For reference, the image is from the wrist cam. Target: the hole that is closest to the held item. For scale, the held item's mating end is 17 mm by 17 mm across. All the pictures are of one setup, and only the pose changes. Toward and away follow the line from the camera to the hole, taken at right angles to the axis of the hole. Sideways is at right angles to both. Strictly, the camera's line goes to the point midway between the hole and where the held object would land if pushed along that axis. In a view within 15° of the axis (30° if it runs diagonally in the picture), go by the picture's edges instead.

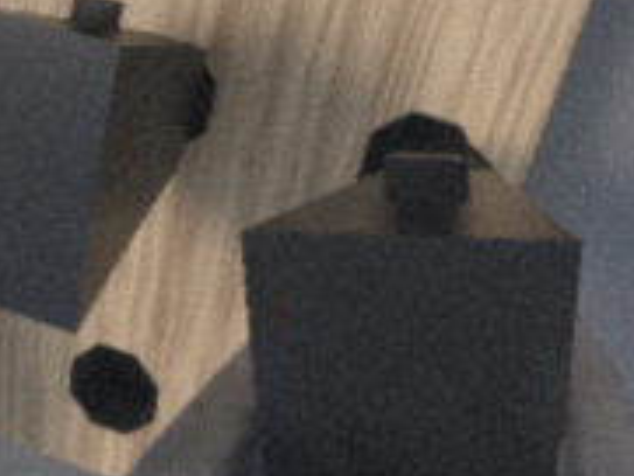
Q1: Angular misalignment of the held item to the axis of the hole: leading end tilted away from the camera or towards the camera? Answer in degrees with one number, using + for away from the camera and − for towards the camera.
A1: 0

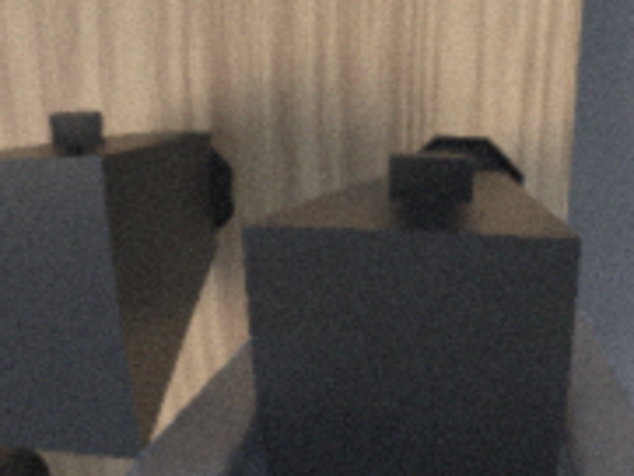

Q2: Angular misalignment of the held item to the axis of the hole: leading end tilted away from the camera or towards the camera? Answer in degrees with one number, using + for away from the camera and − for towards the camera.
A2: 0

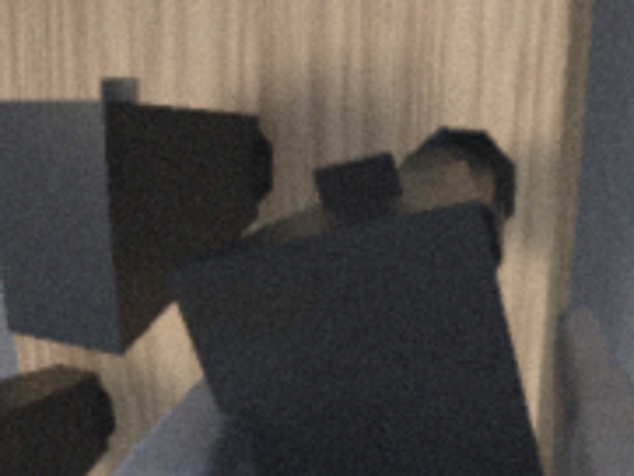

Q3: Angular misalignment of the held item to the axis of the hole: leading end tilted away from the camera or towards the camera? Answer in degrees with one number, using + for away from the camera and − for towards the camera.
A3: +10
